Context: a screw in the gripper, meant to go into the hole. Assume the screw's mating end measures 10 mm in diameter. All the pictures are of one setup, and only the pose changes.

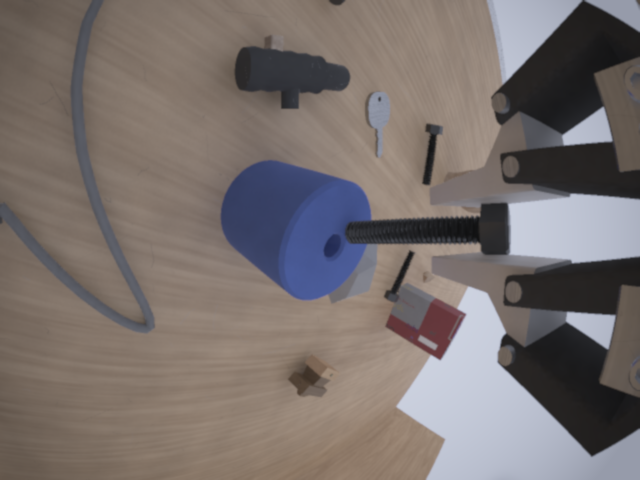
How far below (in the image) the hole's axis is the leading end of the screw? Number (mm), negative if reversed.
-8.6
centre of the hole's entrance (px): [334, 247]

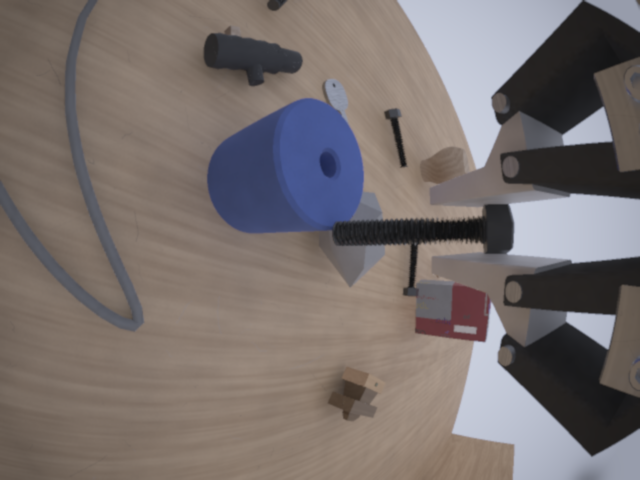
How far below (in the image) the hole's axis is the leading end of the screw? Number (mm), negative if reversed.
+27.3
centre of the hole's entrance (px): [330, 163]

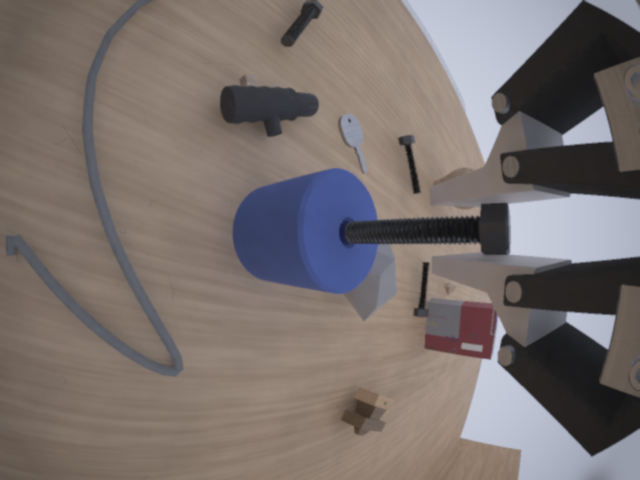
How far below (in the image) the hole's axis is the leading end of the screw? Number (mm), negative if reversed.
0.0
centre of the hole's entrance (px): [348, 232]

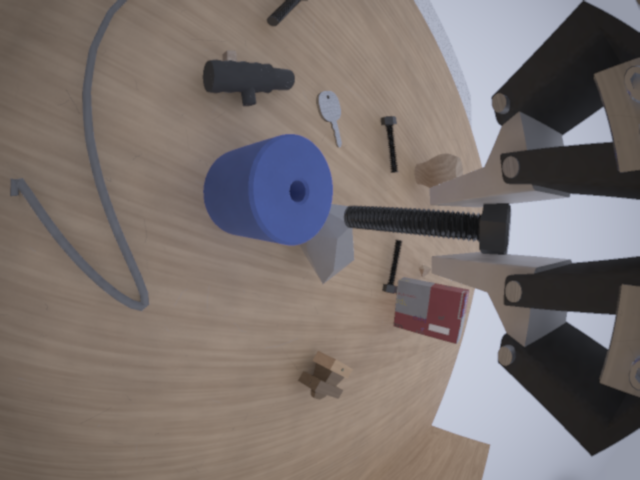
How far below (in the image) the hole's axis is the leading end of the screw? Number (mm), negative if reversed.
+10.9
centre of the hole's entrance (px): [299, 191]

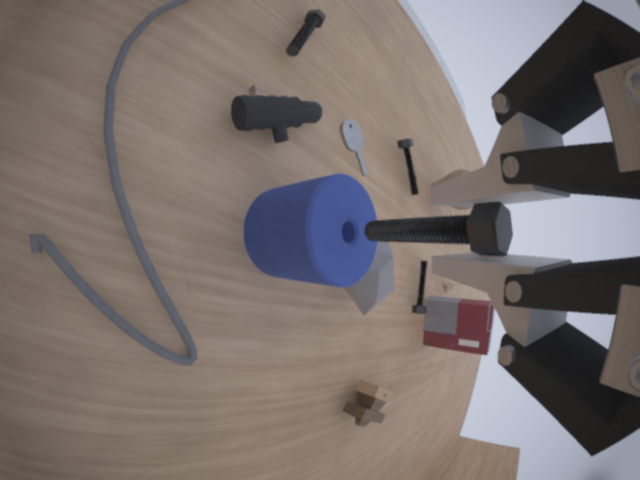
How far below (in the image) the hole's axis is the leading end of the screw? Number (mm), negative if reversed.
-0.2
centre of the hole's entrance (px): [350, 232]

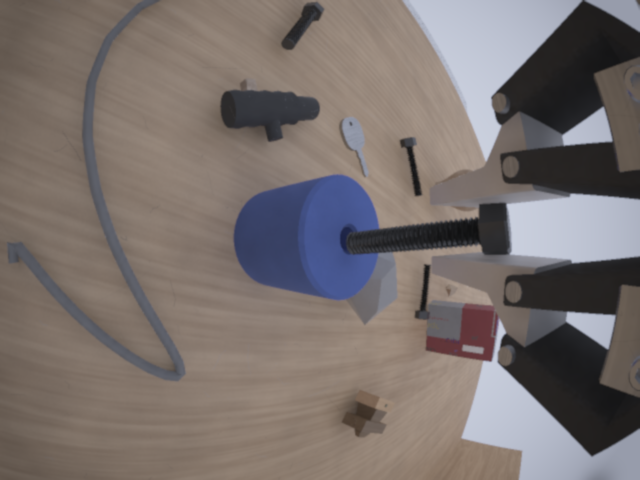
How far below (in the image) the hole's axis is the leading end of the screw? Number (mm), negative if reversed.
+1.8
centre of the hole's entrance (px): [349, 239]

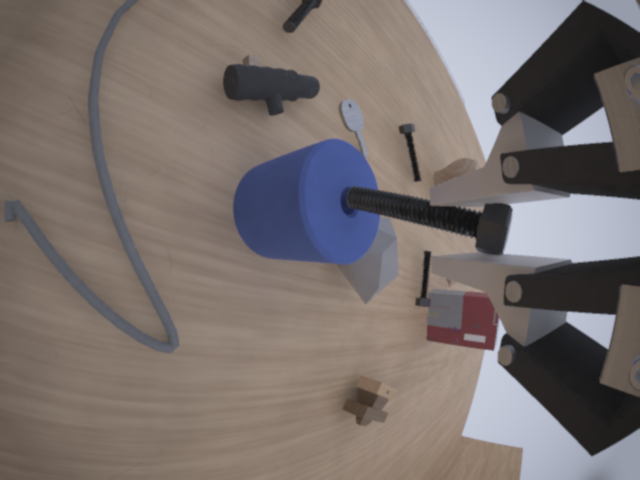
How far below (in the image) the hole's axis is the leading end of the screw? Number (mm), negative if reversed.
-2.1
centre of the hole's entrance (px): [350, 202]

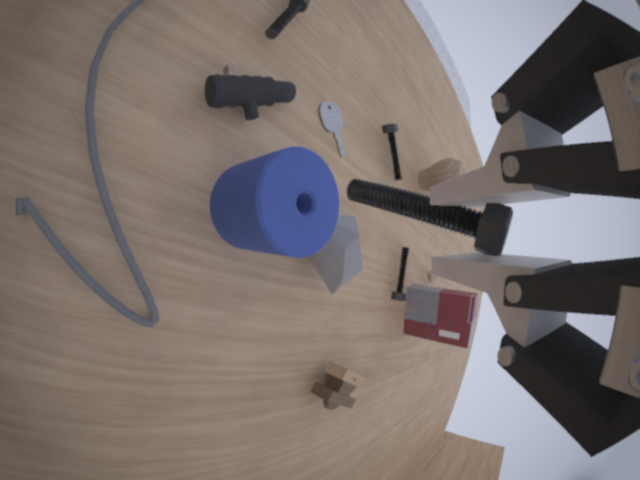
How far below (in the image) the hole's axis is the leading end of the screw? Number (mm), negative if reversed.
-4.8
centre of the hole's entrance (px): [306, 203]
